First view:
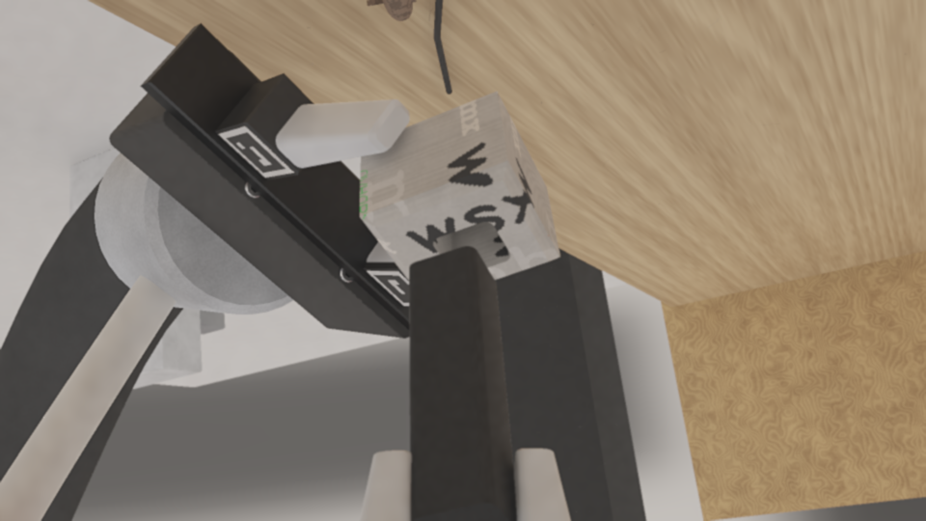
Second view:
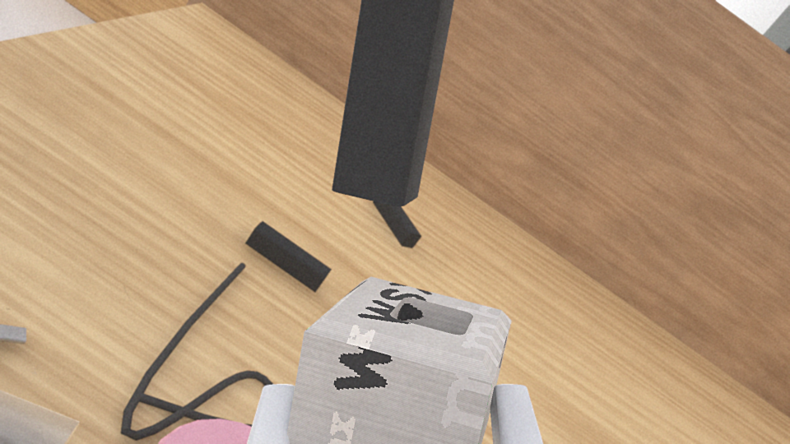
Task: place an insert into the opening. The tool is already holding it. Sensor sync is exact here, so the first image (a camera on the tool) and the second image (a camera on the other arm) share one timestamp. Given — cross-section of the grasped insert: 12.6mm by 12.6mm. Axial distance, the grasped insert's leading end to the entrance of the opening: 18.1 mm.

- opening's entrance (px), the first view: [472, 249]
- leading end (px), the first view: [453, 276]
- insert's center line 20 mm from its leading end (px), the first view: [457, 370]
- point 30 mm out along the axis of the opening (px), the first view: [485, 373]
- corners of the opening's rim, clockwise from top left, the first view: [429, 240], [489, 219], [513, 258], [456, 278]
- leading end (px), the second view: [375, 193]
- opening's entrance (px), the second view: [432, 315]
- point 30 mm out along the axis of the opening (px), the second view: [469, 141]
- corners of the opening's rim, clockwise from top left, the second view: [405, 295], [474, 313], [463, 337], [387, 316]
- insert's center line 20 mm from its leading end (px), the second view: [396, 74]
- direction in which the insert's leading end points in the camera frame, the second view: [-0.17, 0.96, 0.24]
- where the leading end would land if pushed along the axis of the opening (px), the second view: [357, 293]
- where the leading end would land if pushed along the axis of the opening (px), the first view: [447, 204]

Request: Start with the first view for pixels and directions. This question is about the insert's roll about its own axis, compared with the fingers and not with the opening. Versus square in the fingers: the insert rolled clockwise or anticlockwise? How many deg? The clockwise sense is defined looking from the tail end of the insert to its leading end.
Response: 22° anticlockwise

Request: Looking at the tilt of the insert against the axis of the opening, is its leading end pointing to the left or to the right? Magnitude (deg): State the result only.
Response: 1° right

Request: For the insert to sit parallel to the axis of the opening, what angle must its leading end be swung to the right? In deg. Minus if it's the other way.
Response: -1

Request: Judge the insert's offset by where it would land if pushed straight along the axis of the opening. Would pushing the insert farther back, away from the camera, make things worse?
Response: No

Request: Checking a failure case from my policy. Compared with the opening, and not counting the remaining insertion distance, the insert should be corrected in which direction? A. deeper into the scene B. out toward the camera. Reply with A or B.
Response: A

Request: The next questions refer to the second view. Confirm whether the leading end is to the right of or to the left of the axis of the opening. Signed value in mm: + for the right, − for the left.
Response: -13

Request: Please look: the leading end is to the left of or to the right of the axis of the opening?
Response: left

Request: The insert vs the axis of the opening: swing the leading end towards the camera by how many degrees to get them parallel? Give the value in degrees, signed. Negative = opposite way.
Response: 1
